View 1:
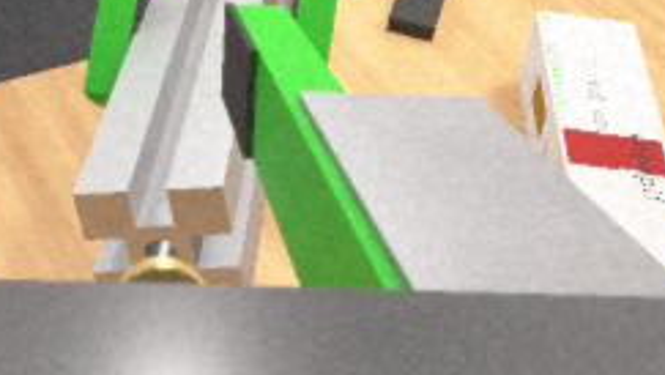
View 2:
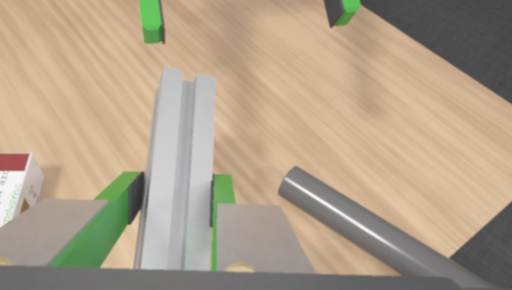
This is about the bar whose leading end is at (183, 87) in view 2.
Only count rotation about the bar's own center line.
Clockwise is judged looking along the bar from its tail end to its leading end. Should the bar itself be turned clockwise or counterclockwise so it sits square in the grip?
Counterclockwise
